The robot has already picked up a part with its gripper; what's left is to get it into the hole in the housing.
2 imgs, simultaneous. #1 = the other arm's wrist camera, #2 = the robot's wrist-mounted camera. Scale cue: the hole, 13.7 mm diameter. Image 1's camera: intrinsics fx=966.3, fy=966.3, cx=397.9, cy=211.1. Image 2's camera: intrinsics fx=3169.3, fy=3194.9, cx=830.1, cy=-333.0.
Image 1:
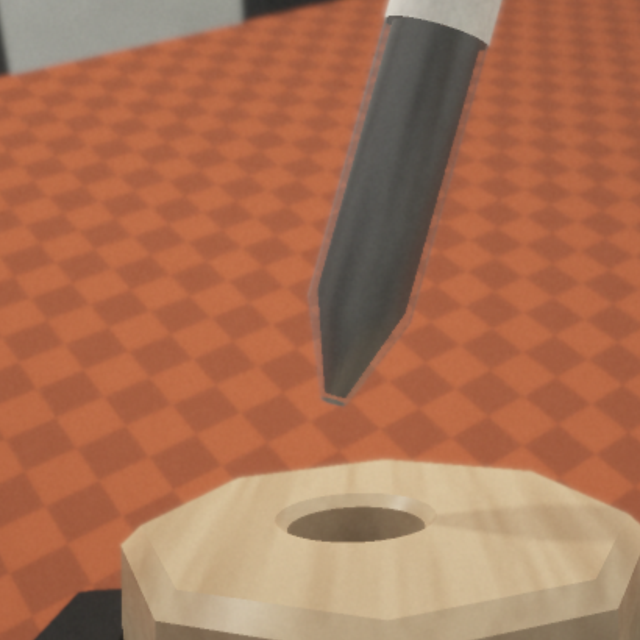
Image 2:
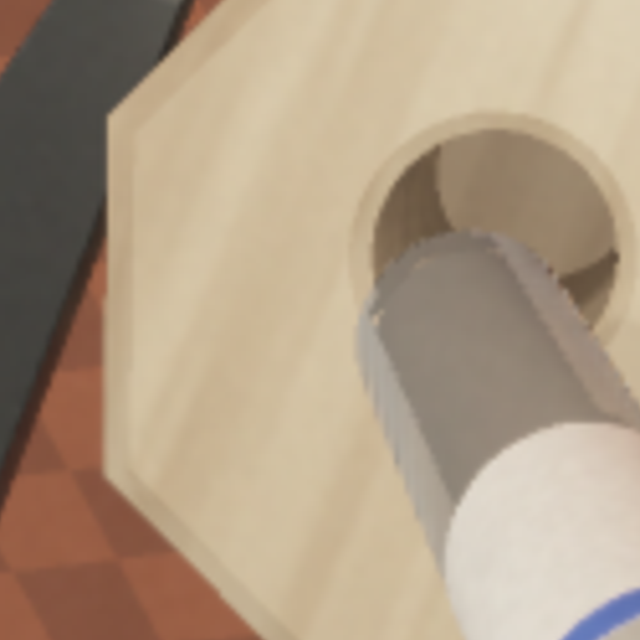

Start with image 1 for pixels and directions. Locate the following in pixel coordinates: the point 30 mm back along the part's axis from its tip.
(415, 109)

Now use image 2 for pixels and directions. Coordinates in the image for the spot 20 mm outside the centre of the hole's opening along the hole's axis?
(455, 324)

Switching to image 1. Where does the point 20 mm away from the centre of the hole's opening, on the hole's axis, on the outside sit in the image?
(352, 313)

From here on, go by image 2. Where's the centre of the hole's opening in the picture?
(493, 257)

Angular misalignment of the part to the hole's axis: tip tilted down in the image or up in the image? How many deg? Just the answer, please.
up, 7°

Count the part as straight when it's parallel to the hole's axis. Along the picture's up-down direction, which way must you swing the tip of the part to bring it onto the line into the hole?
Downward

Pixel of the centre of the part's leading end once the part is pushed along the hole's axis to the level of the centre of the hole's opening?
(457, 245)

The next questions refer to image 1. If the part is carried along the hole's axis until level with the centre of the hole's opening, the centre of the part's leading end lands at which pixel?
(335, 516)

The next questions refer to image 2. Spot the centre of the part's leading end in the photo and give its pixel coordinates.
(434, 280)

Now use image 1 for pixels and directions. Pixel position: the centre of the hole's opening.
(356, 515)

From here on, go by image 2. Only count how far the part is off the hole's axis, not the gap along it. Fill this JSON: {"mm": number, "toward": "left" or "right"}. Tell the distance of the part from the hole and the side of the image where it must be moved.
{"mm": 2.0, "toward": "right"}

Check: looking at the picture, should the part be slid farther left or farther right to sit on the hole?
Farther right

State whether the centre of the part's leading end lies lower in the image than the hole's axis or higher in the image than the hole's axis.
higher

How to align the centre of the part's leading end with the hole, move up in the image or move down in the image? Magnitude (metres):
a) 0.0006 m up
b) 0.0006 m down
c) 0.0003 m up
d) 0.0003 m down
b

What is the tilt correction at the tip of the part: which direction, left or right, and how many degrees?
Right, 15°

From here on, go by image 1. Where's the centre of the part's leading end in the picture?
(333, 401)

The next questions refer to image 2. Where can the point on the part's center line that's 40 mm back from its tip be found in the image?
(588, 573)
